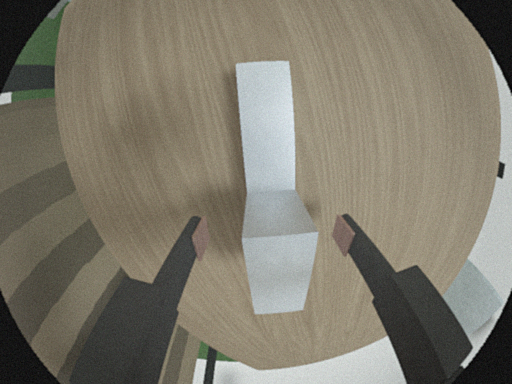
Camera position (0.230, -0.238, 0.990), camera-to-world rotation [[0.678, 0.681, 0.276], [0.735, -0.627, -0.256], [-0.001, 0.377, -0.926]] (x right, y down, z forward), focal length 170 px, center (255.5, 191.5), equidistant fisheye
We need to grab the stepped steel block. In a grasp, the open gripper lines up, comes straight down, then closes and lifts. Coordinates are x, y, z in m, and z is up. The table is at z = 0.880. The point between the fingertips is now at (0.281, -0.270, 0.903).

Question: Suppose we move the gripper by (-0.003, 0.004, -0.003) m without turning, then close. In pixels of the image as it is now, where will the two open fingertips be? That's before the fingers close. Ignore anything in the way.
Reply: (208, 218) and (334, 216)

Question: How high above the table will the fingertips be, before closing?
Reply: 0.020 m

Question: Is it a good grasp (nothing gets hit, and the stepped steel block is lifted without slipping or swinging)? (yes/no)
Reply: yes
